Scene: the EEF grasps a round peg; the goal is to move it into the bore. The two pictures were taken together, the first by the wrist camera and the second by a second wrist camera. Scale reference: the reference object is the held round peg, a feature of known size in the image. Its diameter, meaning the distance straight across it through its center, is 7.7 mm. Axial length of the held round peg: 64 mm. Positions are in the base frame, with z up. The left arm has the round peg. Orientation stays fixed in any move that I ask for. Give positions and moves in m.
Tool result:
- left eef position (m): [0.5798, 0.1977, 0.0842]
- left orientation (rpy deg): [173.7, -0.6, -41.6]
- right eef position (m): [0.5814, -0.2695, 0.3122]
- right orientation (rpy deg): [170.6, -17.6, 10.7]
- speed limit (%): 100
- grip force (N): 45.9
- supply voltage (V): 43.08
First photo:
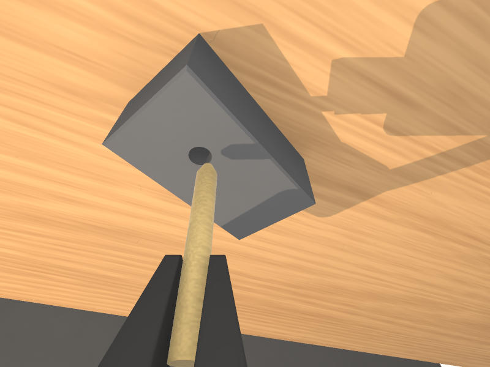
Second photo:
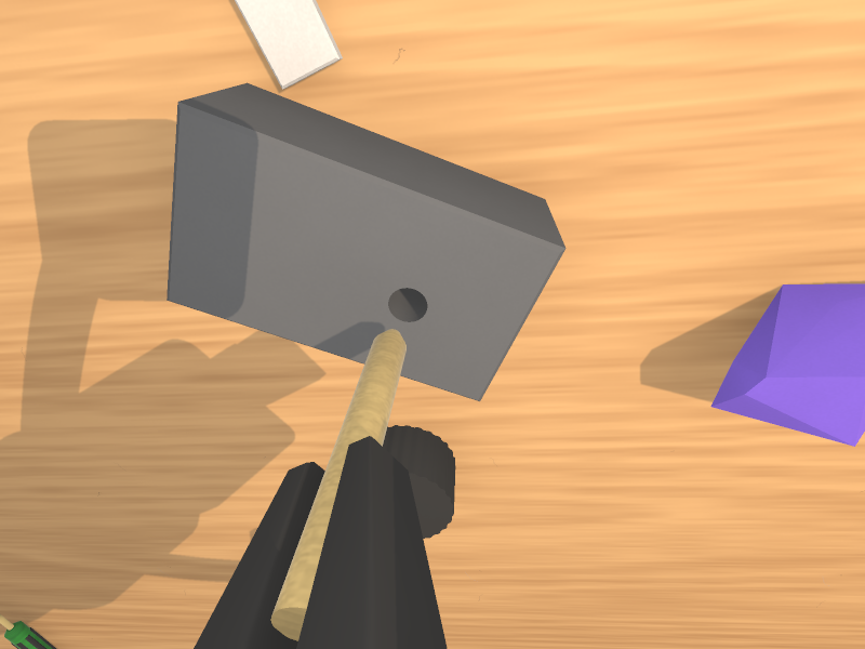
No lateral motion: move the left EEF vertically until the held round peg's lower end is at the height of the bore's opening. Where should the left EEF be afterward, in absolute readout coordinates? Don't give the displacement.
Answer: [0.5798, 0.1977, 0.0758]

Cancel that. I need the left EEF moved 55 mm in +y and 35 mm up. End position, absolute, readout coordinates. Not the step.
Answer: [0.5798, 0.2527, 0.1192]

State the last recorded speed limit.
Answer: 100%
